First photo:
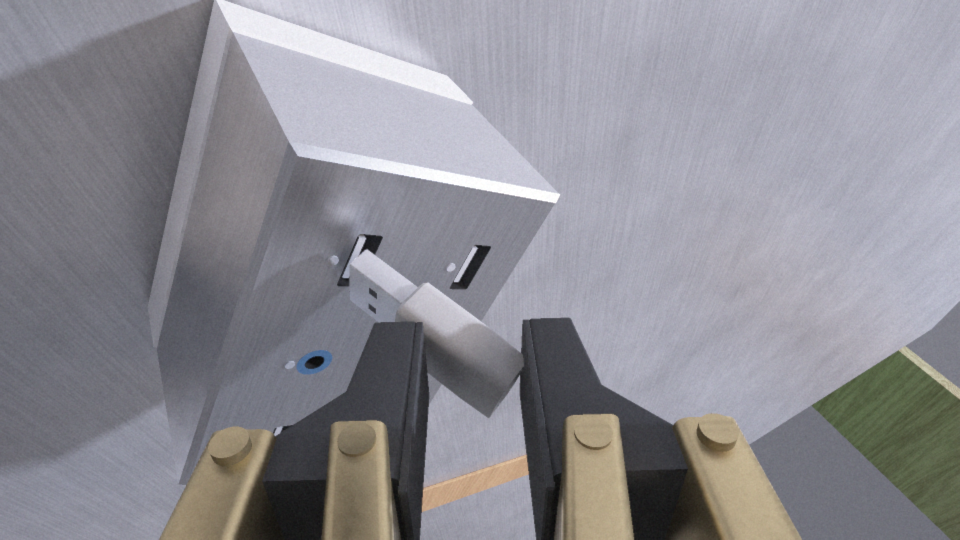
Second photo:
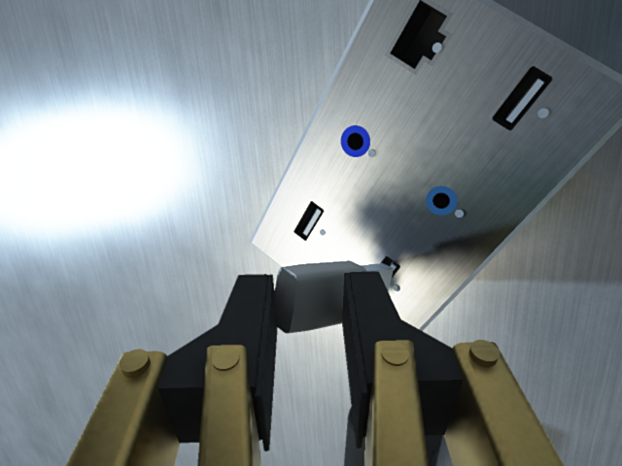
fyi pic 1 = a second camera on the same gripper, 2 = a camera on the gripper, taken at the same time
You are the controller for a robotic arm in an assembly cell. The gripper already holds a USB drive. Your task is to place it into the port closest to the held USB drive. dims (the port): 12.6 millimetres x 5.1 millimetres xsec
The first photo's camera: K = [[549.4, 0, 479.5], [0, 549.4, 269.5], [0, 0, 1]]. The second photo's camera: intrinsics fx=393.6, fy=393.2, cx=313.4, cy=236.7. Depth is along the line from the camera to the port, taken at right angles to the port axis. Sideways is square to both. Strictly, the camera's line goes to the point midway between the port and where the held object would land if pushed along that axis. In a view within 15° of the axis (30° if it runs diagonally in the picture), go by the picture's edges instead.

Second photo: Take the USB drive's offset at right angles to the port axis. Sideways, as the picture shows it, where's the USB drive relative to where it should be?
Too far right

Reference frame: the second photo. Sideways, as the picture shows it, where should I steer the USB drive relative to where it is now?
Further left

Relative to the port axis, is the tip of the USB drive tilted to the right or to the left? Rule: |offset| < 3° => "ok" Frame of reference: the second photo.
Right

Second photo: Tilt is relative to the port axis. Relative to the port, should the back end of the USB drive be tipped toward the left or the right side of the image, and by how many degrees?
Toward the right side, 30 degrees

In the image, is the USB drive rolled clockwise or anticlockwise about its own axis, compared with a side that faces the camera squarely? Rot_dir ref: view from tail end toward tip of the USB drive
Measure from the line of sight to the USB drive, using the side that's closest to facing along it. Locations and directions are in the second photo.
Clockwise

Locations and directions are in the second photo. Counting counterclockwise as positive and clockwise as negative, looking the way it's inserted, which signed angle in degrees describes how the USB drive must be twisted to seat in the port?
-27°

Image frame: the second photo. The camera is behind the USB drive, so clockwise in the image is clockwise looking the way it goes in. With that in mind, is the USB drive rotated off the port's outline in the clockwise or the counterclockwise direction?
It's rotated off in the counterclockwise direction.

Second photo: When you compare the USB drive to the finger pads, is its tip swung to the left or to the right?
Right
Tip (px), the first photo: [357, 274]
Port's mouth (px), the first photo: [359, 261]
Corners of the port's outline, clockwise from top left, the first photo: [358, 233], [383, 235], [360, 286], [335, 286]
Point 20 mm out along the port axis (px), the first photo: [400, 339]
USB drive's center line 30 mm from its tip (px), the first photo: [490, 376]
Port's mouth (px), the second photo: [381, 276]
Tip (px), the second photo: [383, 285]
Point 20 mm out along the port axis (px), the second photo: [358, 310]
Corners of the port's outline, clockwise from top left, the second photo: [386, 255], [401, 266], [377, 296], [363, 285]
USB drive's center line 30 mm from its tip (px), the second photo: [297, 298]
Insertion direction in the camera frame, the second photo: [0.42, -0.33, 0.84]
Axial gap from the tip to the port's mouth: 3.8 mm
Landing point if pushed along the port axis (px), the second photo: [387, 280]
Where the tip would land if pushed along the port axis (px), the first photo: [350, 261]

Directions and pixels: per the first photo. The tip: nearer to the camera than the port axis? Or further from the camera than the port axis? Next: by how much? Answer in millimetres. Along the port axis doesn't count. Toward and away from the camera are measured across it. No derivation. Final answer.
Nearer, 1.1 mm

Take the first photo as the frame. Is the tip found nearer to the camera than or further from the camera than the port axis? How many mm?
Nearer, 1.1 mm
